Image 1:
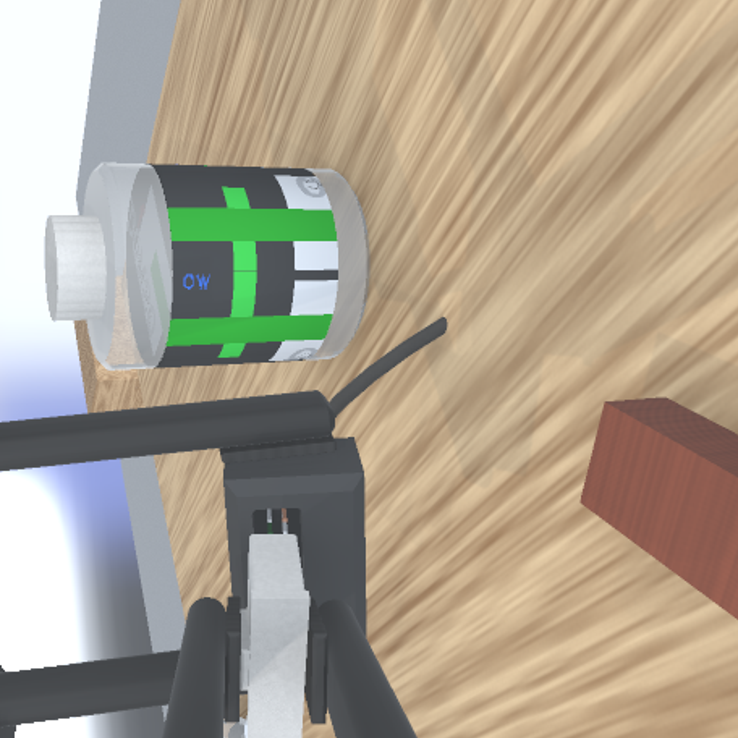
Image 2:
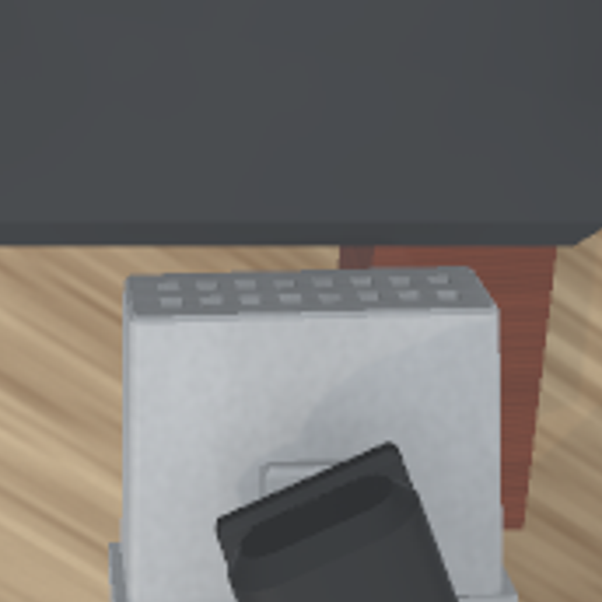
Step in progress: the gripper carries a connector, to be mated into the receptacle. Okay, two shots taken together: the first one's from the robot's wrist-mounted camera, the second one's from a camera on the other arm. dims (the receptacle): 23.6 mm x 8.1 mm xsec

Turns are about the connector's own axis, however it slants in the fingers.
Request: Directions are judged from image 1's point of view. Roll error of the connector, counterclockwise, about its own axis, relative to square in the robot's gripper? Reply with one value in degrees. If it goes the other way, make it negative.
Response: 0
